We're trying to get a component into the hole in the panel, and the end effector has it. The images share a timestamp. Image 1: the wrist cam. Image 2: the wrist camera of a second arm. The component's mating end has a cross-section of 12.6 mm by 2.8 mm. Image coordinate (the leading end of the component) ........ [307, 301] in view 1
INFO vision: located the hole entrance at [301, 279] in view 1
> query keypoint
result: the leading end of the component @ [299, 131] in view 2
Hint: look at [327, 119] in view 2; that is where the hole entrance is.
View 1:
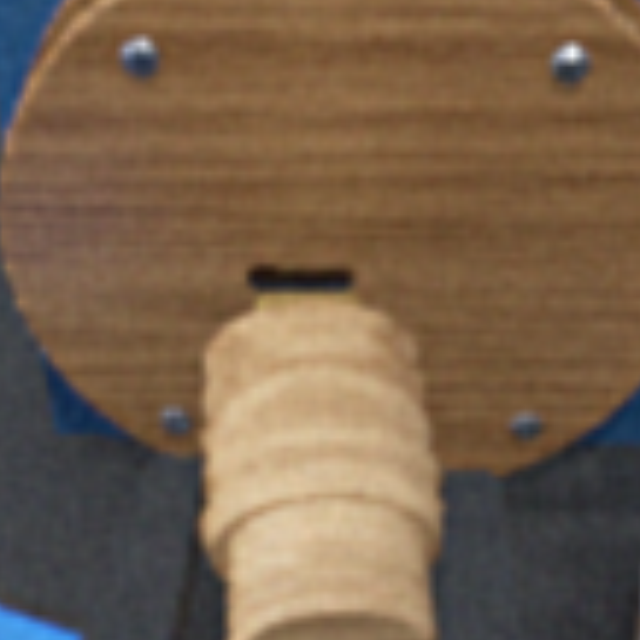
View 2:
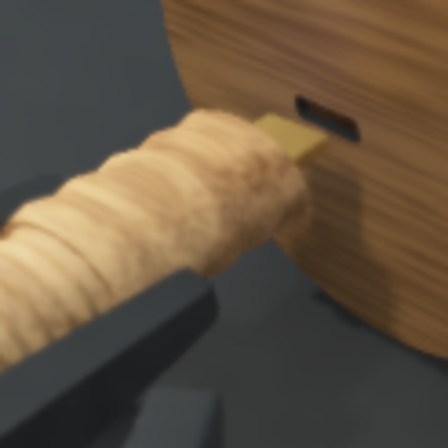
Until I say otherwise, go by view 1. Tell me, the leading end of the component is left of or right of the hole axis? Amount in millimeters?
right, 1.0 mm
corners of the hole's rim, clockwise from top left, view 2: [293, 92], [358, 121], [361, 146], [297, 116]

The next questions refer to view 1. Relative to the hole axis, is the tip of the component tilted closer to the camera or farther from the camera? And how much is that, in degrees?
farther, 5 degrees

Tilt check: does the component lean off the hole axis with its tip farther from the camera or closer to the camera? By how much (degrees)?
farther, 5 degrees

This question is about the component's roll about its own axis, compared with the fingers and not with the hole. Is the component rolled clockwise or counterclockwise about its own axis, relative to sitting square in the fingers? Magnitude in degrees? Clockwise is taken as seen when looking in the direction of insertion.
counterclockwise, 1 degree
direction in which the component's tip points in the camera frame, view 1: [-0.07, -0.62, 0.78]

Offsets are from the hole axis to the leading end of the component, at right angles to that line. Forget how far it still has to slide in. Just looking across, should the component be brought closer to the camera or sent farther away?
farther away

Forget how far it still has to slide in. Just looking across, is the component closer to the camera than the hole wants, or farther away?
closer
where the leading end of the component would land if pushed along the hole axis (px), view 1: [309, 269]
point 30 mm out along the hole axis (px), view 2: [182, 211]
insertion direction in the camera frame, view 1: [0.01, -0.68, 0.73]
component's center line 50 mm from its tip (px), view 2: [38, 293]
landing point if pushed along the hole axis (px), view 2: [330, 111]
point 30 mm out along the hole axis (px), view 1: [291, 434]

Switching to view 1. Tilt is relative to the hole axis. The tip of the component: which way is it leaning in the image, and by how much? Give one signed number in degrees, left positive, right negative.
4°

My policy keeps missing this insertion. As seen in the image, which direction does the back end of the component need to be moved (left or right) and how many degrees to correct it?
Left, 4 degrees
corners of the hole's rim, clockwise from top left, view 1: [246, 265], [355, 266], [354, 293], [248, 292]
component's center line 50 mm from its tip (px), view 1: [328, 573]
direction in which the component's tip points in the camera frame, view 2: [0.61, -0.50, 0.61]

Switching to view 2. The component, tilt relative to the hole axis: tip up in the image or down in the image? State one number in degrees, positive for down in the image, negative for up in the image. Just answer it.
1

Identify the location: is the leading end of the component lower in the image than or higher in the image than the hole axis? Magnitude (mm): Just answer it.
higher, 0.6 mm
